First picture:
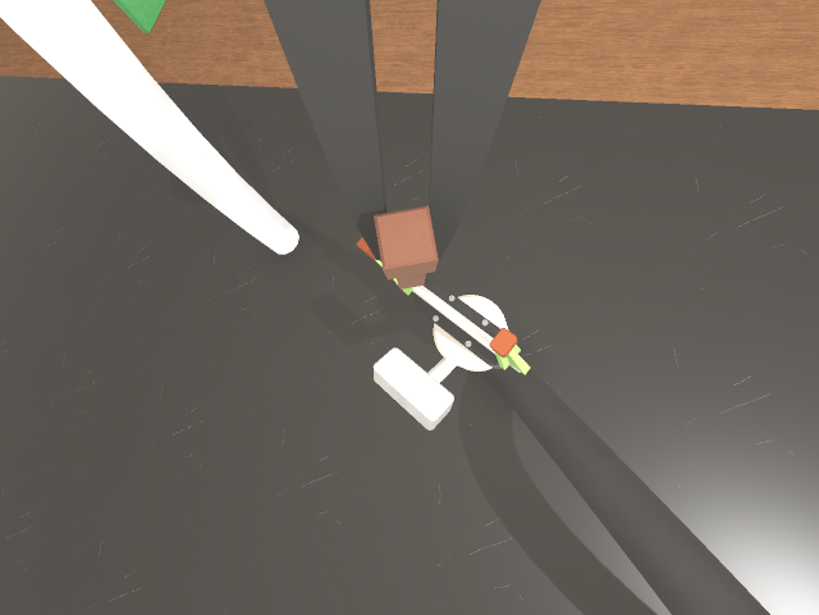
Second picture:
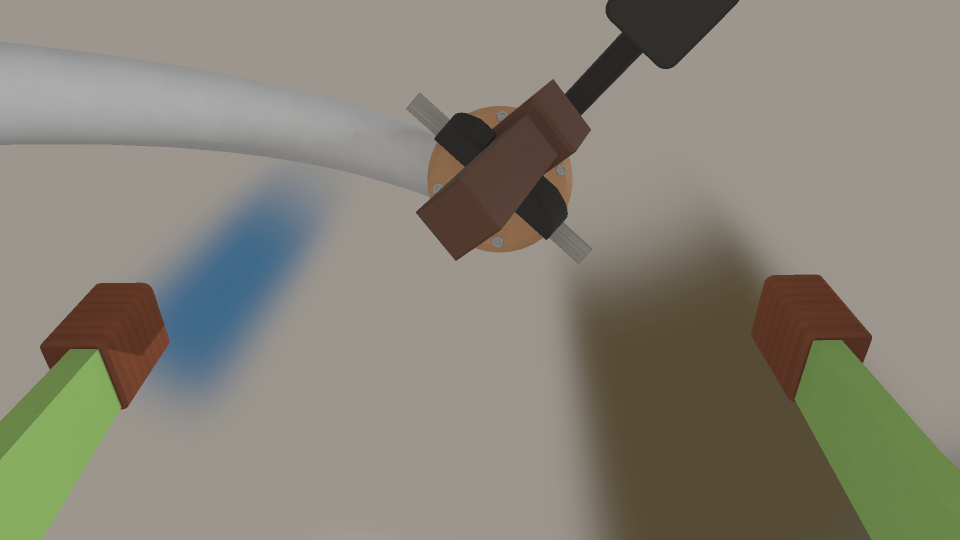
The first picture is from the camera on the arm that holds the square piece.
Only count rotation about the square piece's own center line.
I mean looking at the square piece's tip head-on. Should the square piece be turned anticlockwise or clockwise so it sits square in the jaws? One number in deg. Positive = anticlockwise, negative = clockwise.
10.6
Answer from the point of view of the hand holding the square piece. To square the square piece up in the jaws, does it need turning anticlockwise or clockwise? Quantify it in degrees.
10.6° clockwise
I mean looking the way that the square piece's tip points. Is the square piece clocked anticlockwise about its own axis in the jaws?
yes
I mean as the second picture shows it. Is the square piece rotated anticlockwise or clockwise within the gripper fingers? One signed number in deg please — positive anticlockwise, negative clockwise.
-10.6
